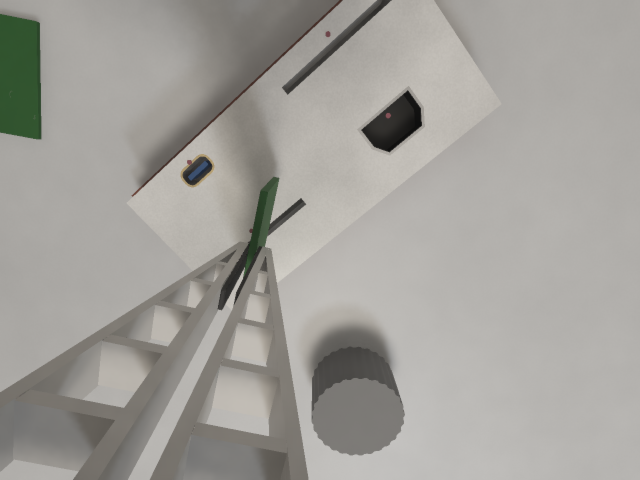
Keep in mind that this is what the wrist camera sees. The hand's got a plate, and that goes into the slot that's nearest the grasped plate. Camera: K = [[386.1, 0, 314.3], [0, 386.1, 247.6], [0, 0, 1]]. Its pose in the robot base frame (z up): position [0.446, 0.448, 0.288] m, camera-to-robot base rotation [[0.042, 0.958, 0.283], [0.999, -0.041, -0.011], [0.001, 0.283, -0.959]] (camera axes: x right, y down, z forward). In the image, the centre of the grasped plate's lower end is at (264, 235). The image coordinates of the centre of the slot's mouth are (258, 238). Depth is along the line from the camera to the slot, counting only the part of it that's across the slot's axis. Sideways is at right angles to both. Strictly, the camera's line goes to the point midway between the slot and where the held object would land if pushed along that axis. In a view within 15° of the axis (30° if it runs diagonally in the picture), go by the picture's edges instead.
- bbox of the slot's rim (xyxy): [213, 197, 306, 277]
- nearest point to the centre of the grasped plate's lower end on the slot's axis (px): (257, 241)
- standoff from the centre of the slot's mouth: 4.8 mm
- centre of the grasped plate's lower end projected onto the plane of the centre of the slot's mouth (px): (265, 232)
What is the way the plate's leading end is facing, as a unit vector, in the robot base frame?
[0.00, 0.00, -1.00]
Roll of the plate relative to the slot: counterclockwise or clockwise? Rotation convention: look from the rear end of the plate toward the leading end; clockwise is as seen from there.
counterclockwise
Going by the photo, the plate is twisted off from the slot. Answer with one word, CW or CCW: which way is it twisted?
CCW
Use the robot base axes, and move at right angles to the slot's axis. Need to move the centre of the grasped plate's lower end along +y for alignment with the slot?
no
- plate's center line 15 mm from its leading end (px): (259, 245)
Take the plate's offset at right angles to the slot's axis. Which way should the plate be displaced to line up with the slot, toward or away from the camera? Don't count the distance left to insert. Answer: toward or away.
away
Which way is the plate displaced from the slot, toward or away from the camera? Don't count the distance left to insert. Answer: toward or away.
toward
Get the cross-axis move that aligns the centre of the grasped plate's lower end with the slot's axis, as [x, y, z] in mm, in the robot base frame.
[2.4, -3.3, 0.0]
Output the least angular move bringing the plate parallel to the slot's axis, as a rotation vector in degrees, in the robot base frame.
[0, 0, 0]
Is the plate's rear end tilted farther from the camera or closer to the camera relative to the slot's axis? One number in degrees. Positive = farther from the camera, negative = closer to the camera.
0
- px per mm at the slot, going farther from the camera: 2.2
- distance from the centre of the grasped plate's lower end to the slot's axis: 4.0 mm
